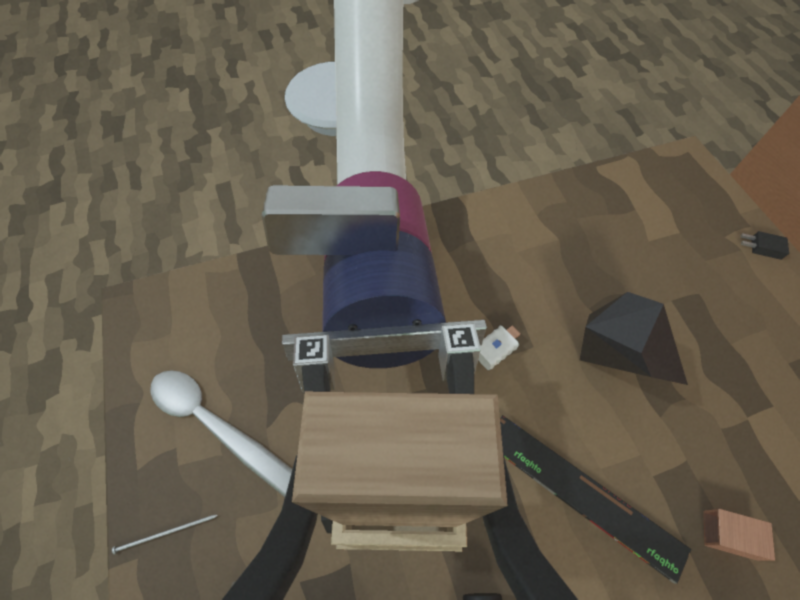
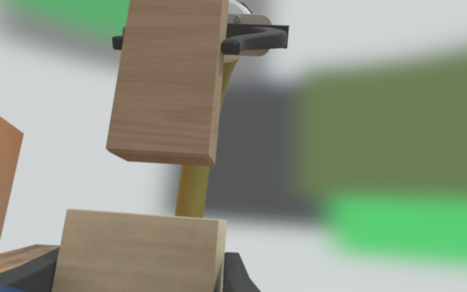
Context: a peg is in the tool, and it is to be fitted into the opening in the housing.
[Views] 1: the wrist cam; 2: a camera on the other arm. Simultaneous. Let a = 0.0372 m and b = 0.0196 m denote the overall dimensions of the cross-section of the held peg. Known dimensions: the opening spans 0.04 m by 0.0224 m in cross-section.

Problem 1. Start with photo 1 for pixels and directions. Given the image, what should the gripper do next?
It's lined up and straight, so slide it straight in.
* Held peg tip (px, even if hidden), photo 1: [399, 493]
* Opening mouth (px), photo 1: [399, 497]
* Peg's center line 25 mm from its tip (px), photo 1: [399, 484]
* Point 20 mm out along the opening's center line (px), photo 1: [399, 491]
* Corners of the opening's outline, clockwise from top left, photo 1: [349, 465], [451, 467], [453, 531], [345, 529]
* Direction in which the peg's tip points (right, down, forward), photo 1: [0.00, 0.48, 0.88]
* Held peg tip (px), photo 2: [163, 159]
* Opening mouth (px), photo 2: [156, 215]
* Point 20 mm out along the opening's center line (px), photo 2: [162, 161]
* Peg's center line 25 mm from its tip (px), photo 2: [170, 98]
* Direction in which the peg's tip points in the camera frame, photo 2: [-0.07, 0.97, -0.23]
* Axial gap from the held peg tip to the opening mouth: 21 mm
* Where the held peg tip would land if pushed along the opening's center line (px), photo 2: [156, 215]
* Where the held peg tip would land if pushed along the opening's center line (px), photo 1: [399, 499]
